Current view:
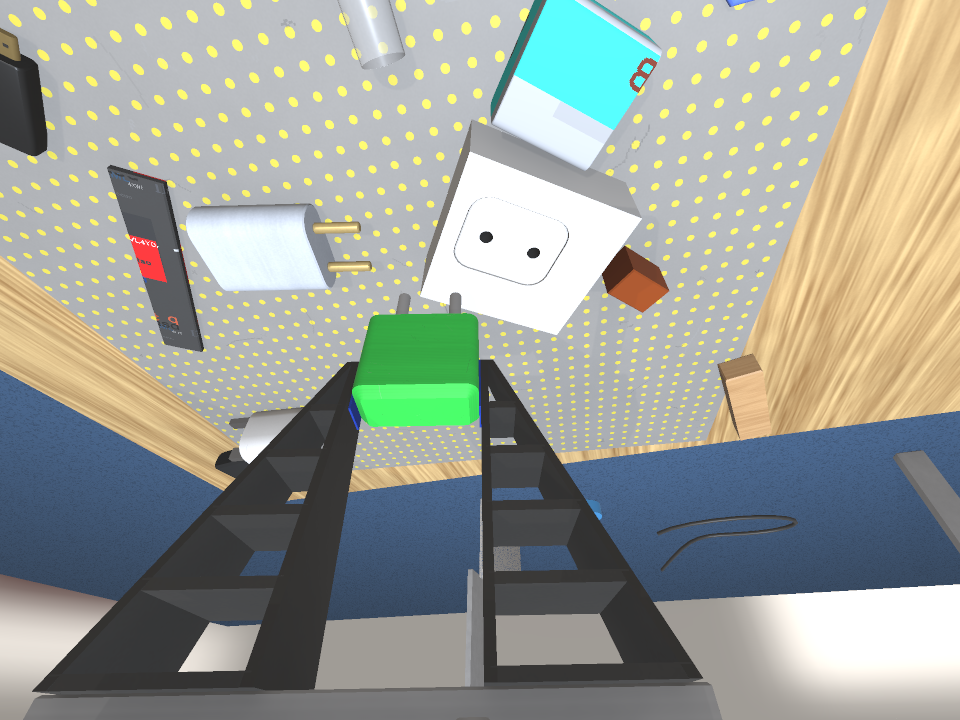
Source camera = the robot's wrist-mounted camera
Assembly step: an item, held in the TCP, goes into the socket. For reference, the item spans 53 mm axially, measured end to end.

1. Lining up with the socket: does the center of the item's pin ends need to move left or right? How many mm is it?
Right, 28.9 mm
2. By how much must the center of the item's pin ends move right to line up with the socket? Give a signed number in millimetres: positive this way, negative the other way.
28.9
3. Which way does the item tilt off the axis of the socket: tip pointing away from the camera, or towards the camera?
Away
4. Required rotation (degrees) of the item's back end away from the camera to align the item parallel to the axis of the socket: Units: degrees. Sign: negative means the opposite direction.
2
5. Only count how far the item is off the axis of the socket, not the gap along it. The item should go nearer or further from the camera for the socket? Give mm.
Nearer, 16.2 mm.
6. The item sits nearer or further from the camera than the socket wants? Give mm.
Further, 16.2 mm.
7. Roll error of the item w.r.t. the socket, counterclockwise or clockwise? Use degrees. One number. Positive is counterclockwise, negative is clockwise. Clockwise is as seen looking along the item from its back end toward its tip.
21
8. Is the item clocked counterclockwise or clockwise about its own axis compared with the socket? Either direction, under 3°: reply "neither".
Counterclockwise
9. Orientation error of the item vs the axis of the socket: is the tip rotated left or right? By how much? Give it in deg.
Left, 1°
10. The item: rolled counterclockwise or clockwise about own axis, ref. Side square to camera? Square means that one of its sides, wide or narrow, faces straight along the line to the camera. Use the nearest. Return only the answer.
Counterclockwise
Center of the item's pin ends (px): x=430, y=296
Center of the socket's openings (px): x=510, y=245
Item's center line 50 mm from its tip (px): x=418, y=404
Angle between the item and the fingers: 0°
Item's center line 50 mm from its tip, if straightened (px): x=415, y=407
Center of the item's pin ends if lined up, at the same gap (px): x=511, y=265
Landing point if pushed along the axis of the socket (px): x=433, y=276
